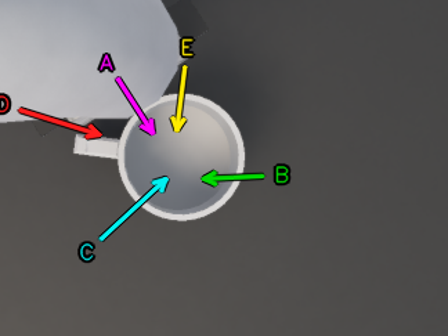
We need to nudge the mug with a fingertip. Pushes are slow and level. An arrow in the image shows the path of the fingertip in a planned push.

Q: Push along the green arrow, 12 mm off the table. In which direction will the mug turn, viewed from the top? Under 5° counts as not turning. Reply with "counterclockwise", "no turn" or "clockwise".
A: clockwise
